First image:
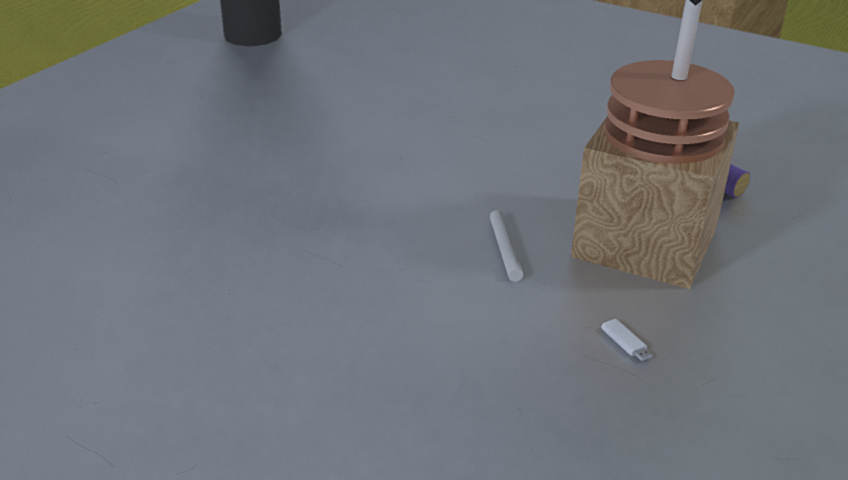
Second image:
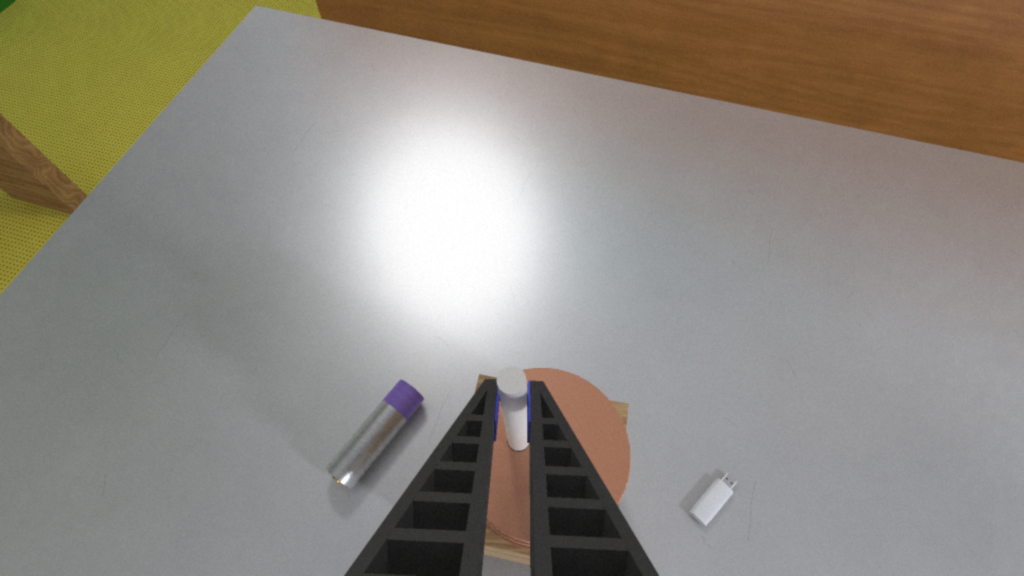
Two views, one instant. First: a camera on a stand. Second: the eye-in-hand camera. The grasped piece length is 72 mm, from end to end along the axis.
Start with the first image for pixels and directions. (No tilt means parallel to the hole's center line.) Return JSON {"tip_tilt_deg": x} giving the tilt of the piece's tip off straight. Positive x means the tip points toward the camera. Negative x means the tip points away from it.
{"tip_tilt_deg": 3}

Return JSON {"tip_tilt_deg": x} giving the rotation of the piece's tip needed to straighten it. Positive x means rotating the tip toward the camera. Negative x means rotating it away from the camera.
{"tip_tilt_deg": -3}
